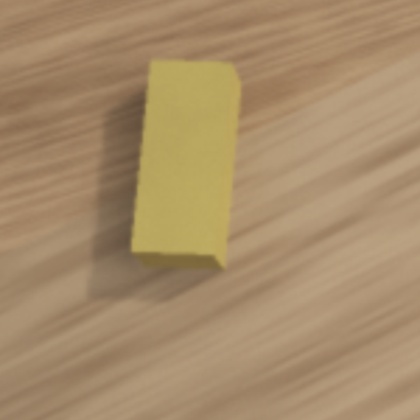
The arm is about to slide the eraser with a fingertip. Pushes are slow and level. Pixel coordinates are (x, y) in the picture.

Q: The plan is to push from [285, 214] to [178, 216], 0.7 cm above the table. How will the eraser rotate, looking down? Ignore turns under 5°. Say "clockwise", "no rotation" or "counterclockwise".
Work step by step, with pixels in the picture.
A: In the picture, it goes mostly left.
The center of mass is at [187, 164].
The push's line passes below the center of mass.
Pushing left, below the center of mass, turns it clockwise.
Answer: clockwise
